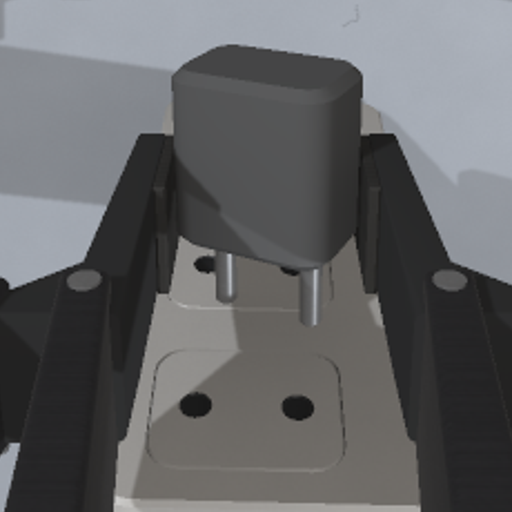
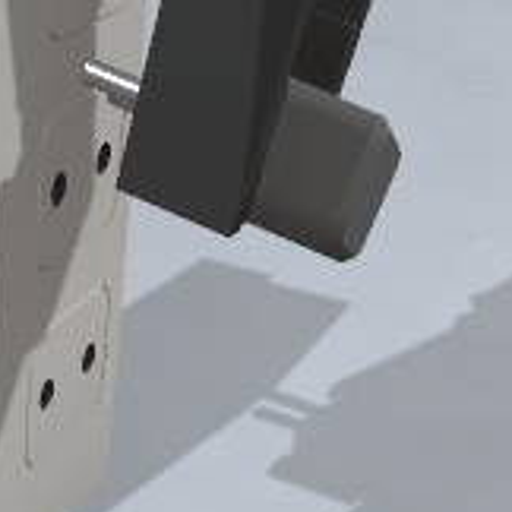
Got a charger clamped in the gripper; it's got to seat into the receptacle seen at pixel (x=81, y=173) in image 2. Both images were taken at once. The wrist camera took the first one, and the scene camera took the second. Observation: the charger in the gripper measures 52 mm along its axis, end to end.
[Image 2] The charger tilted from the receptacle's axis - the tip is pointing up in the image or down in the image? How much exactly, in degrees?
Up, 9.0°
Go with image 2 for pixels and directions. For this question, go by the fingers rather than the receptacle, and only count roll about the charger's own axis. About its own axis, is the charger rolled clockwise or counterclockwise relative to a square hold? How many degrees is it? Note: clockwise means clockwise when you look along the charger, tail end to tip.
Clockwise, 26.2°
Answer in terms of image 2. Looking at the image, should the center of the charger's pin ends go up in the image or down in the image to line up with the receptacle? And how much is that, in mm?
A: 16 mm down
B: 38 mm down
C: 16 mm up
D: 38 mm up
A
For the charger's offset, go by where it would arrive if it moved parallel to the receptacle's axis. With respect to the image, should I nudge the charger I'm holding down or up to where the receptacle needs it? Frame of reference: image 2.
down
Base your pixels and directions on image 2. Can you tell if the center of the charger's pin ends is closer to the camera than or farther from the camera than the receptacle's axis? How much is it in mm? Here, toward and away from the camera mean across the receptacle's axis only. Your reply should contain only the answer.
Closer, 10 mm
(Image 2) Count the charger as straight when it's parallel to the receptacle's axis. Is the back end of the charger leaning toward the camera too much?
No
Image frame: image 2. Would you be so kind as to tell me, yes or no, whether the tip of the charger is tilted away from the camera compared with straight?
No
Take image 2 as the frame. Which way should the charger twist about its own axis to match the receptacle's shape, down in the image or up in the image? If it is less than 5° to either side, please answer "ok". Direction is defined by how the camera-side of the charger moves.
Down
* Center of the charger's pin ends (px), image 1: (267, 310)
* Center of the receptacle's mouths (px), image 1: (250, 265)
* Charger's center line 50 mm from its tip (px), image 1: (267, 77)
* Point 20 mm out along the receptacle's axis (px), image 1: (252, 192)
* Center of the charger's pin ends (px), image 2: (98, 80)
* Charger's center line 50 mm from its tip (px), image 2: (360, 192)
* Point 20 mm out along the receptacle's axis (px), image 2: (182, 198)
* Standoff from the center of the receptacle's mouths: 4 mm
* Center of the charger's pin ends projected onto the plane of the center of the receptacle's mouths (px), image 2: (79, 76)
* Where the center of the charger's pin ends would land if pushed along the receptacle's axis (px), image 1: (266, 323)
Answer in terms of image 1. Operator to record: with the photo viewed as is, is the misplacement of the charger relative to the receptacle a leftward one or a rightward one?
Rightward
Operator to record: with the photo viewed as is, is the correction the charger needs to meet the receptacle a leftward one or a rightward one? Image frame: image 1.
Leftward
